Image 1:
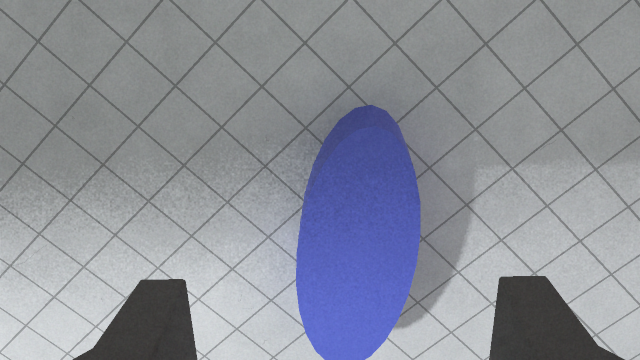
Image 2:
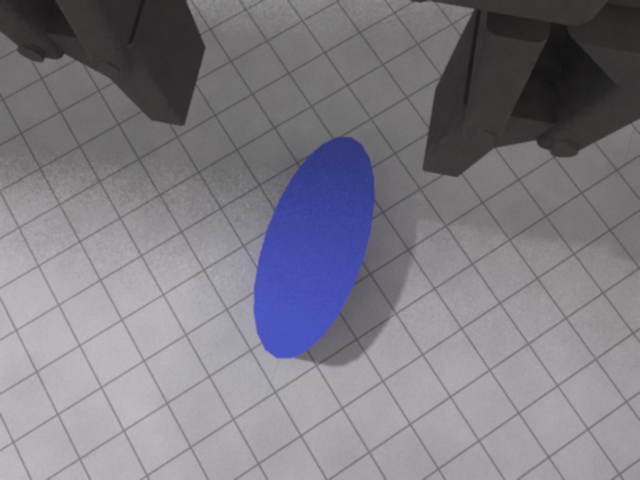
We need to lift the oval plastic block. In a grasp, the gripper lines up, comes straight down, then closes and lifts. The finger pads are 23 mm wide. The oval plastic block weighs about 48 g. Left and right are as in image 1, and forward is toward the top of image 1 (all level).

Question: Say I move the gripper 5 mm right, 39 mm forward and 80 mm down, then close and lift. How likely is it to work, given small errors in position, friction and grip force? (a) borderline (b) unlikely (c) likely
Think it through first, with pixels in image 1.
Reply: Open fingertips: (255, 50) and (459, 45)
Their height above the table: 2 mm
Way in: clear.
Between the pads: nothing. They close 7 mm to the side of it.
Answer: b

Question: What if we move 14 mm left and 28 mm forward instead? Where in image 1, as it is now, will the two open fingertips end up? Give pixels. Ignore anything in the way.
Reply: (102, 205) and (434, 201)

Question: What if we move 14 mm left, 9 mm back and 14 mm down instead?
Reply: (148, 318) and (410, 316)

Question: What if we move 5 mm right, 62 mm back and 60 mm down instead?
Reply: (263, 356) and (441, 356)
